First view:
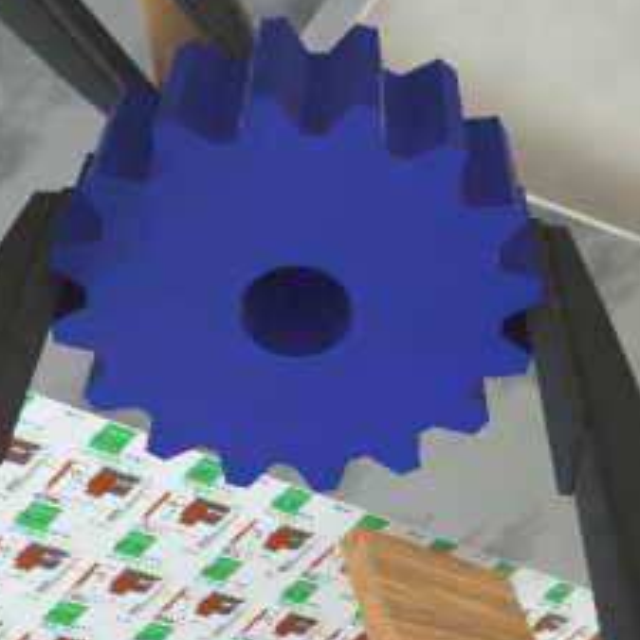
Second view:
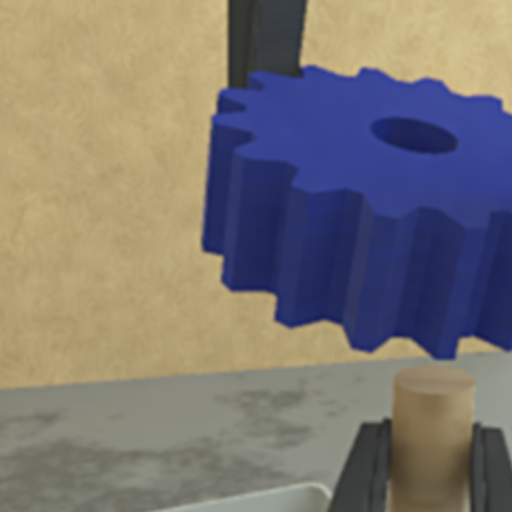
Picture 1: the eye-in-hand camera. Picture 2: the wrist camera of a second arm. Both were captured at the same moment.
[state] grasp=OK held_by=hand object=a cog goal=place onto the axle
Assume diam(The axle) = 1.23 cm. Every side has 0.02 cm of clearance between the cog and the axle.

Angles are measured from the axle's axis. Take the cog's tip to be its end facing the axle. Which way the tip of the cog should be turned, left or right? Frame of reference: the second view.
It should be turned to the right.
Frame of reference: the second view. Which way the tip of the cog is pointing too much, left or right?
It points too much to the left.
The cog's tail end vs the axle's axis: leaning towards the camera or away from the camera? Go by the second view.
towards
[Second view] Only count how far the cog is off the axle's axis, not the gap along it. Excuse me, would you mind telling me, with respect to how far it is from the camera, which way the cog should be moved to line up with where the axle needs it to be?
Nearer the camera
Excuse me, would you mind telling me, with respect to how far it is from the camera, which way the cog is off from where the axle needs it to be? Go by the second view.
Too far from the camera
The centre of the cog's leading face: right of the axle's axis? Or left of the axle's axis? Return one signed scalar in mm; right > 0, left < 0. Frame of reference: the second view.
-7
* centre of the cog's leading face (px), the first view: (303, 215)
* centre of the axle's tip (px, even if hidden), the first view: (216, 141)
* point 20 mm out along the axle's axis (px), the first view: (242, 240)
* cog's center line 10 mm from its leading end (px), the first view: (300, 263)
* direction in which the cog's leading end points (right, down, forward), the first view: [-0.02, -0.45, 0.89]
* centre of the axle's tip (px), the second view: (434, 379)
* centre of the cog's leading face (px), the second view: (391, 253)
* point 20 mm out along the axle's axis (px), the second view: (441, 249)
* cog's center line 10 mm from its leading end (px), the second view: (403, 192)
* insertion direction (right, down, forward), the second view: [-0.06, 0.96, 0.27]
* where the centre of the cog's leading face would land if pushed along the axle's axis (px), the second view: (387, 368)
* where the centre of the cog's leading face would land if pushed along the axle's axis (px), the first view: (275, 128)
